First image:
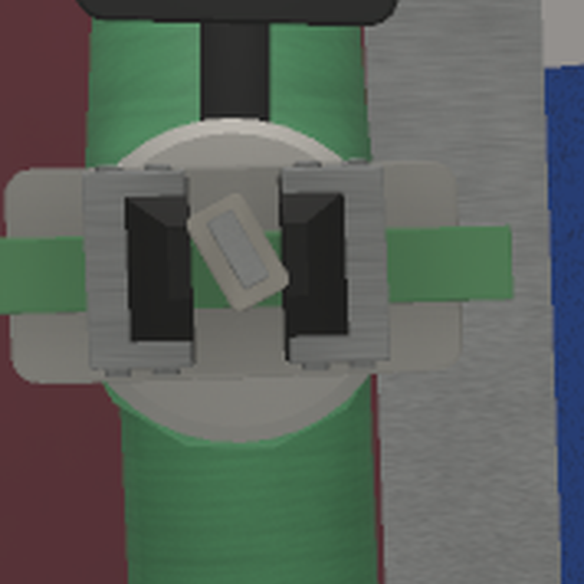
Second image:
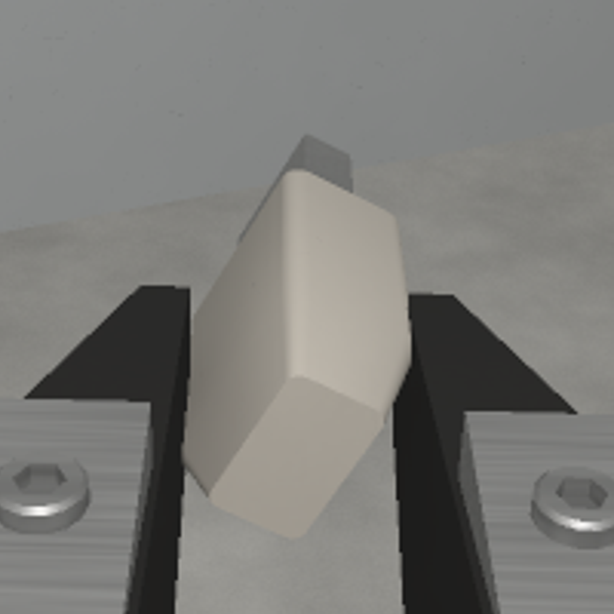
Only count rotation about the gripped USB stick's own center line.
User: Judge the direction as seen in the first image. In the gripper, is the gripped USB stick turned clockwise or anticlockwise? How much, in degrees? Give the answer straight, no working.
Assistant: Anticlockwise, 27°
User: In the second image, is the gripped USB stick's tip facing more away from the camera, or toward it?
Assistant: Away
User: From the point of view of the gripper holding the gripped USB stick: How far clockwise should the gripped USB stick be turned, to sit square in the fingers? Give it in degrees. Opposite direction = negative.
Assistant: -27
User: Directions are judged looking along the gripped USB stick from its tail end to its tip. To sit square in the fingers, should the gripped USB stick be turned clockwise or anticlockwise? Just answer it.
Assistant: Anticlockwise
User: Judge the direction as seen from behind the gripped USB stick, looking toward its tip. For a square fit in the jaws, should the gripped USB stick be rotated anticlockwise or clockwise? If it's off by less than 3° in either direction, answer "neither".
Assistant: Anticlockwise
